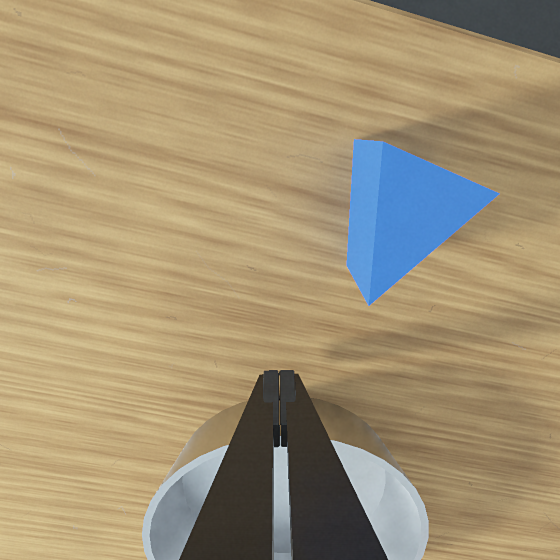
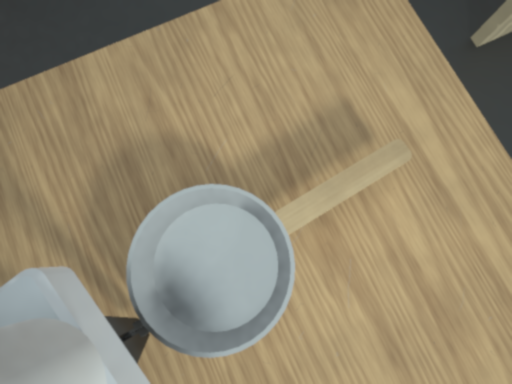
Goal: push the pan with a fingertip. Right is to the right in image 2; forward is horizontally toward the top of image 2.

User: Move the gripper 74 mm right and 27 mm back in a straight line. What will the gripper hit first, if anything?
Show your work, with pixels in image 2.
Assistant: Path of the gripper's tip: [140, 329] to [228, 365]
Height above the table: 14 mm to 14 mm
After 13 mm, a finger hits the pan at [144, 324].
Answer: The pan
